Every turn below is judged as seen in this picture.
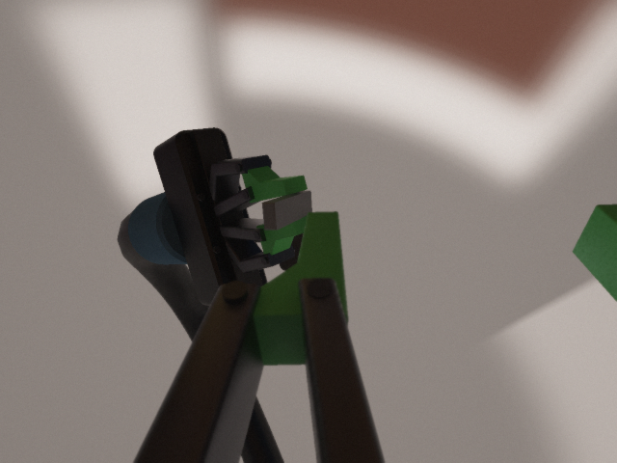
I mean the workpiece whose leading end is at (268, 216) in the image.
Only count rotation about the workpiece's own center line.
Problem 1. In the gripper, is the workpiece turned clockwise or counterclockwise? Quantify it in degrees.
clockwise, 12°

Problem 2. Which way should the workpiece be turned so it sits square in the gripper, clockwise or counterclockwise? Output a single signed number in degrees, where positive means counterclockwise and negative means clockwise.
+12
